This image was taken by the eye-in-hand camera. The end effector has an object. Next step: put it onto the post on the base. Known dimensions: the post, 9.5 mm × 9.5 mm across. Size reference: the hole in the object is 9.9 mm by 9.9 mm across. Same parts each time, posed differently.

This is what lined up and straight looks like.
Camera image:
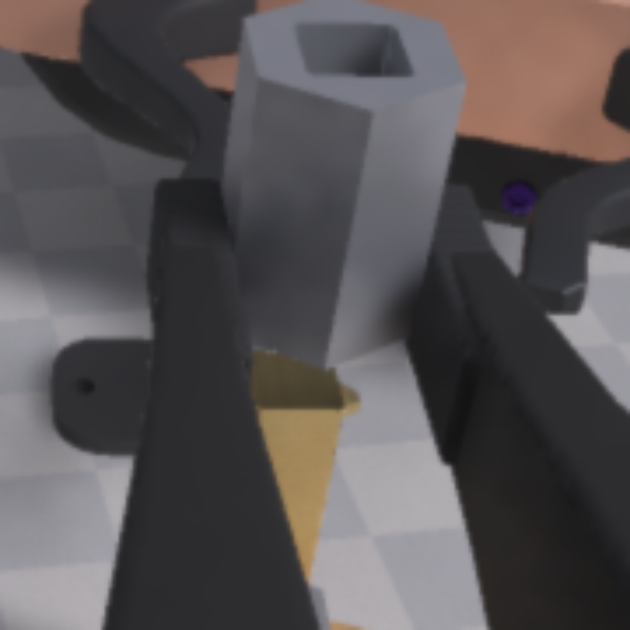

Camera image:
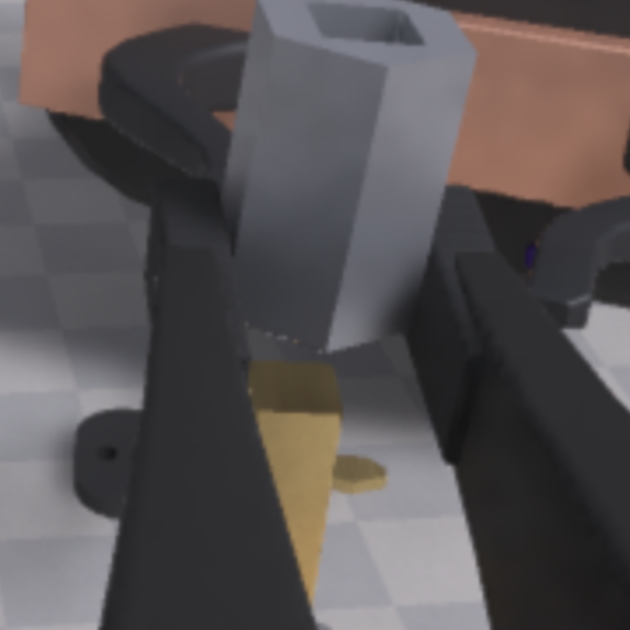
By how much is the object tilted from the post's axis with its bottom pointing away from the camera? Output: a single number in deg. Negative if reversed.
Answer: -4
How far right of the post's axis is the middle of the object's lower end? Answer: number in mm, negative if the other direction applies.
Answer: 0
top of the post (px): x=293, y=386
